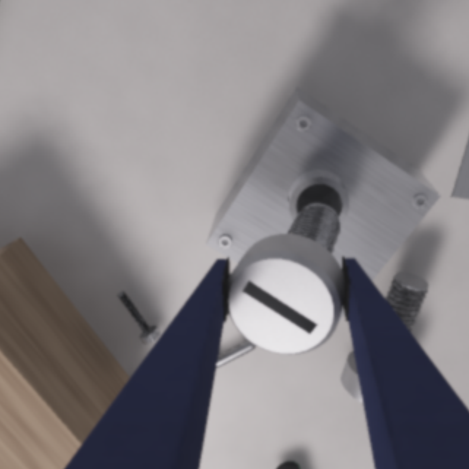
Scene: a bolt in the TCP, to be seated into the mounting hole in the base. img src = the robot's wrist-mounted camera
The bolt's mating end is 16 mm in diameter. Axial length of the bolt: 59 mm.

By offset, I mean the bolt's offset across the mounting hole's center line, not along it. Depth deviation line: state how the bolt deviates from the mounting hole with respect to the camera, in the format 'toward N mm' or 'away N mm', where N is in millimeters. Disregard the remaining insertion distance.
away 4 mm
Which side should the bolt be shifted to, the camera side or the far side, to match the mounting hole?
The camera side, 4 mm.
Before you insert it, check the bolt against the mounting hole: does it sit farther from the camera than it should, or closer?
Farther
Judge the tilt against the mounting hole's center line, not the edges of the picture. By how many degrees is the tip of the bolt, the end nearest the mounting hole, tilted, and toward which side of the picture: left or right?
12.6° to the right
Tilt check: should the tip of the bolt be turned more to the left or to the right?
left
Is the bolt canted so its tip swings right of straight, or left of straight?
Right
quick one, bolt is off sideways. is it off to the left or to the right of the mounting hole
to the left
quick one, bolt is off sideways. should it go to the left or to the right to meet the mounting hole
to the right
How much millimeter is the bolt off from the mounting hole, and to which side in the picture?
1 mm to the left
